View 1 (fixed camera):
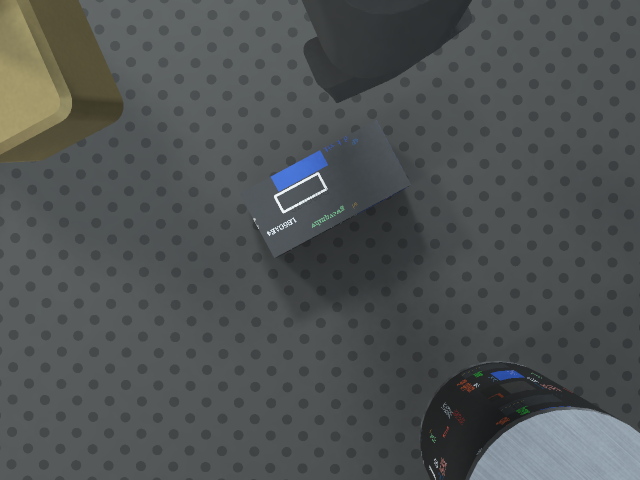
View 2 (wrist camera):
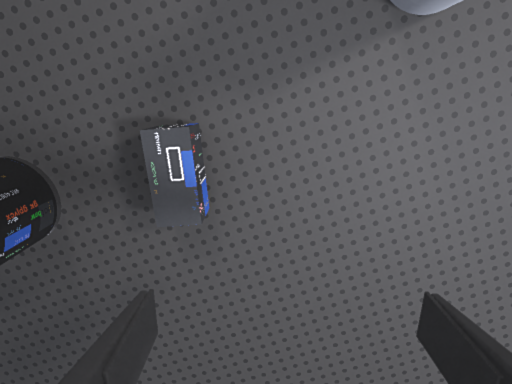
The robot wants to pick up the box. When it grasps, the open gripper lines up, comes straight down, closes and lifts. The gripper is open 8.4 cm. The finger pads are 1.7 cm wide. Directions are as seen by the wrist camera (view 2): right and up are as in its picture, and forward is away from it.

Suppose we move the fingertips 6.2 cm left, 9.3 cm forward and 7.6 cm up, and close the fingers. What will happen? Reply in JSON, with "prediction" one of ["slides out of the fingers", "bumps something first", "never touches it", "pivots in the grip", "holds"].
{"prediction": "holds"}

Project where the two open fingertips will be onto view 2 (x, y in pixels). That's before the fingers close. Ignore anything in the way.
(105, 130) and (240, 131)
